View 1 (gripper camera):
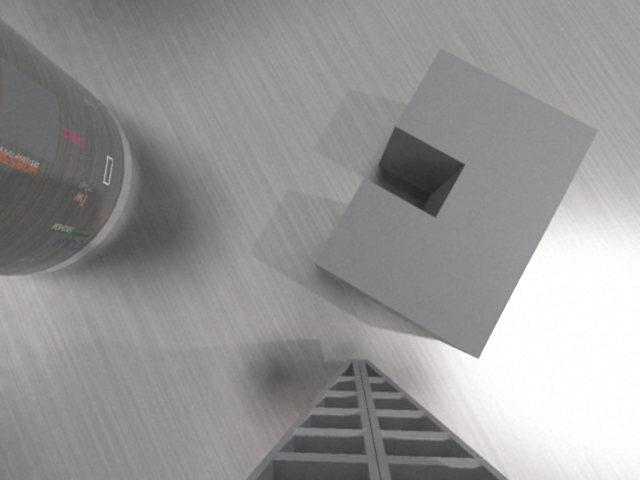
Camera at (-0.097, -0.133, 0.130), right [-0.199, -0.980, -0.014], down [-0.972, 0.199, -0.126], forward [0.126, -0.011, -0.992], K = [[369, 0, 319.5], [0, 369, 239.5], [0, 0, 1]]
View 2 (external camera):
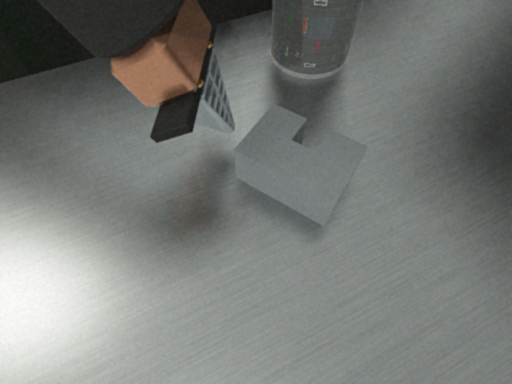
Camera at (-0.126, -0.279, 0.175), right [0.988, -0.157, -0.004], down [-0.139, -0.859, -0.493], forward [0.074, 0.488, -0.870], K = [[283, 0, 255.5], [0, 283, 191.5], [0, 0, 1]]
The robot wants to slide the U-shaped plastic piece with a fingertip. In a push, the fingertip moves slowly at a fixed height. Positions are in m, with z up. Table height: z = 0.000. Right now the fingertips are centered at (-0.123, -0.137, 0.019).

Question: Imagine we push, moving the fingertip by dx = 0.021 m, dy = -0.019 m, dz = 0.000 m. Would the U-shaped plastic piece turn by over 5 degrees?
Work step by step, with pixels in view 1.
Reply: The push goes from (357, 368) to (403, 286).
In view 1, it goes mostly up.
The center of mass is at (444, 211).
The push's line passes through the center of mass.
Pushing up, through the center of mass, slides it with almost no turn.
Answer: No.

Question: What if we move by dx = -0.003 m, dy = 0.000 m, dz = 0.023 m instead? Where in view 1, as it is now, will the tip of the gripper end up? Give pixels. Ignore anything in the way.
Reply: (368, 403)

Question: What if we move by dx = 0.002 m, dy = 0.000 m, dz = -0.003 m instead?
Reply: (354, 359)

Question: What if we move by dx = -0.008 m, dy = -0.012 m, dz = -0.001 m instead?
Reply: (404, 387)

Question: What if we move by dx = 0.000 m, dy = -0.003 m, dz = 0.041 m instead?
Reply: (393, 414)
